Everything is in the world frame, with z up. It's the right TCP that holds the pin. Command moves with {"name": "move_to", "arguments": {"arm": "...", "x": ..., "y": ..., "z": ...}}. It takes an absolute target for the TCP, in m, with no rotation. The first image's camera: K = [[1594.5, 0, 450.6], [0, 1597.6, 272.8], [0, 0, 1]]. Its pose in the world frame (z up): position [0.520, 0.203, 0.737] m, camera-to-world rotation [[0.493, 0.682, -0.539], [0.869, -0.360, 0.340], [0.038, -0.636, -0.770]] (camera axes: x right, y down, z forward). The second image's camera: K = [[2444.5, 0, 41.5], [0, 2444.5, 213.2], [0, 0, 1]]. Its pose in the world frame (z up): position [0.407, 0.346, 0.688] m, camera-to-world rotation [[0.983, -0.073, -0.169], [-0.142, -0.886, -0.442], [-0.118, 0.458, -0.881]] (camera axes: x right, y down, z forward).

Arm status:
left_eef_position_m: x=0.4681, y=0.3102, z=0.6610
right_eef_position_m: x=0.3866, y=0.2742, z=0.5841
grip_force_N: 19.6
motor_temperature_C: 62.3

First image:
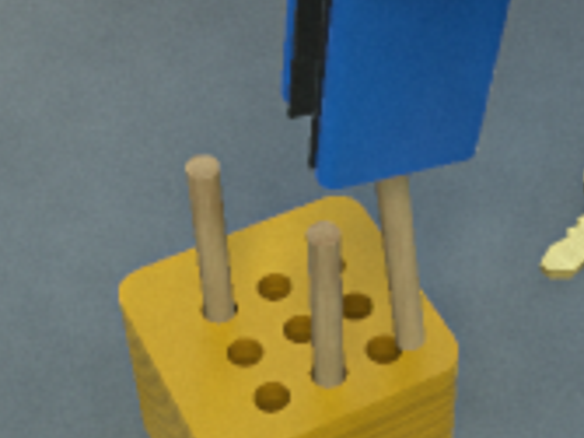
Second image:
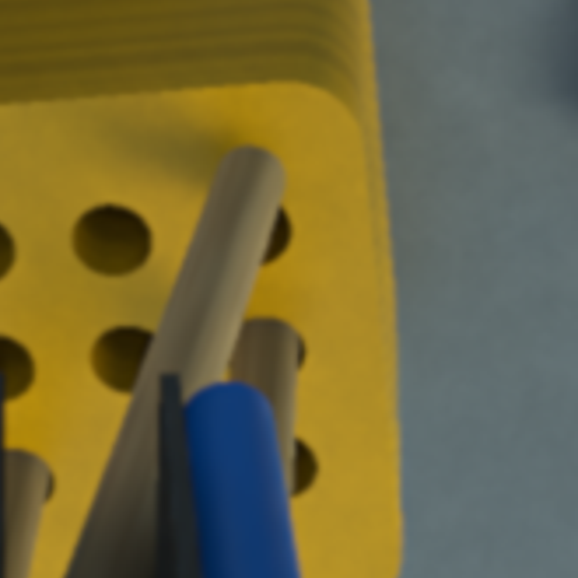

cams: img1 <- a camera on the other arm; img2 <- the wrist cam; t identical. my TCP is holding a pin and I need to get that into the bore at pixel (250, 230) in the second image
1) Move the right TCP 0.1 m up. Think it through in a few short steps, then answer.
Now at x=0.3866, y=0.2742, z=0.5841
Move by x=0.0000, y=0.0000, z=0.1000
x: 0.3866 + 0.0000 = 0.3866
y: 0.2742 + 0.0000 = 0.2742
z: 0.5841 + 0.1000 = 0.6841
Final answer: {"name": "move_to", "arguments": {"arm": "right", "x": 0.3866, "y": 0.2742, "z": 0.6841}}
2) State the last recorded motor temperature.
62.3 C
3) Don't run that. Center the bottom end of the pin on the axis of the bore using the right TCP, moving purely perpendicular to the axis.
{"name": "move_to", "arguments": {"arm": "right", "x": 0.3861, "y": 0.2700, "z": 0.5841}}
